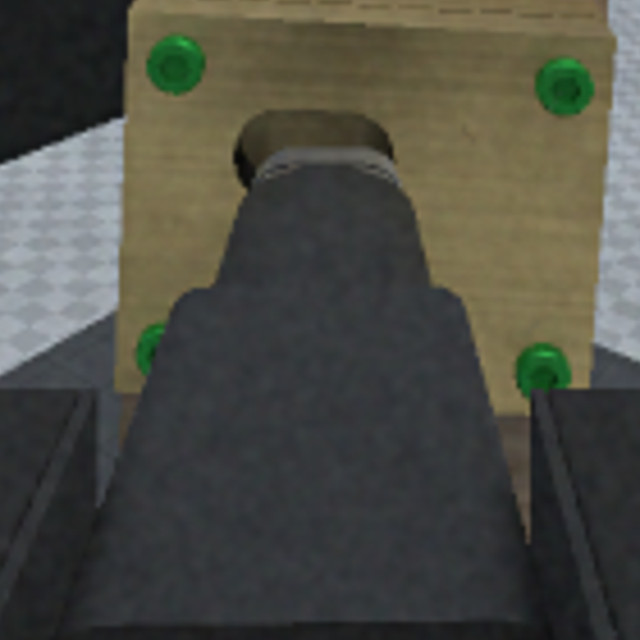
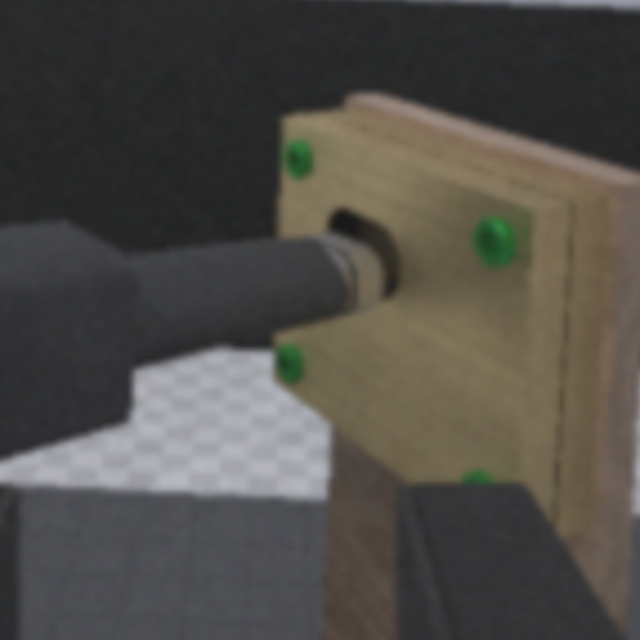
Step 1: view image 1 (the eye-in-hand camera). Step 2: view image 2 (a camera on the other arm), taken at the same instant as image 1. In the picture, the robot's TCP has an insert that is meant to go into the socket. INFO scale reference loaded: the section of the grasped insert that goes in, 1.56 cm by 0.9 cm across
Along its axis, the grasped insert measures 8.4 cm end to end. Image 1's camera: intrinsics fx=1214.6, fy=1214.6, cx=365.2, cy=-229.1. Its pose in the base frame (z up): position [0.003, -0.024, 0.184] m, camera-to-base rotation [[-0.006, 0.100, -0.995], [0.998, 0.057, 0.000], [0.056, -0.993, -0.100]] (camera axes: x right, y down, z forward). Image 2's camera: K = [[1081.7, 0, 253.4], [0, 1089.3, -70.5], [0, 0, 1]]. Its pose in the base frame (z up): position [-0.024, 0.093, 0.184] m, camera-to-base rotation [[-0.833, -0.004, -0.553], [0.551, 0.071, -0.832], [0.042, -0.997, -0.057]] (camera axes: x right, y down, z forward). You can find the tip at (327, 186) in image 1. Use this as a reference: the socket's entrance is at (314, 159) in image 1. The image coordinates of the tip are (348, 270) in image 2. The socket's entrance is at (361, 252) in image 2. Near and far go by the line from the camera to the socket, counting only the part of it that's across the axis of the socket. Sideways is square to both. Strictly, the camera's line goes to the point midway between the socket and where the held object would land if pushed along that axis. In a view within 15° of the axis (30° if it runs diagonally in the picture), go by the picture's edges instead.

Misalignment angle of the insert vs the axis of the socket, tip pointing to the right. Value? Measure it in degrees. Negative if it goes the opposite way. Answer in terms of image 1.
-1.1
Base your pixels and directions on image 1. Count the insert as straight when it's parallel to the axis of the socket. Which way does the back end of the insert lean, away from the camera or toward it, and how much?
Toward the camera, 2.0 degrees.
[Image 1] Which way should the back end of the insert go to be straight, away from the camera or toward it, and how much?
Away from the camera, 2.0 degrees.
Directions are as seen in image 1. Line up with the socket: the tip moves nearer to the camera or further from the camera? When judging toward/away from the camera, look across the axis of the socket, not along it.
Nearer
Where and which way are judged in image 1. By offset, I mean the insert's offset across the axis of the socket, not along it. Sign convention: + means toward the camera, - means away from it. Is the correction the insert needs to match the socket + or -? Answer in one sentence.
The correction is +.
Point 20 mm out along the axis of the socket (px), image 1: (303, 248)
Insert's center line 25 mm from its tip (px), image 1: (322, 304)
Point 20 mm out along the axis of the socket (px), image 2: (248, 276)
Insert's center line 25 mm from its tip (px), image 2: (202, 297)
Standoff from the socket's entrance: 0.36 cm
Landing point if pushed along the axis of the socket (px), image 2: (368, 266)
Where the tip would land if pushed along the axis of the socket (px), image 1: (328, 172)
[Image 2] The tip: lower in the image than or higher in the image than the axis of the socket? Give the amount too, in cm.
0.20 cm lower
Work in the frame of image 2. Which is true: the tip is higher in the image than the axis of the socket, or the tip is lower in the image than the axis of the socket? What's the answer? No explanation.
Lower
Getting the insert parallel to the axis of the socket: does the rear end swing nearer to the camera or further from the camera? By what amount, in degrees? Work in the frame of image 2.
1.9° further
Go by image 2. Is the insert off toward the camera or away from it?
toward
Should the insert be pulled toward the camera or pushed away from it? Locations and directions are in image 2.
pushed
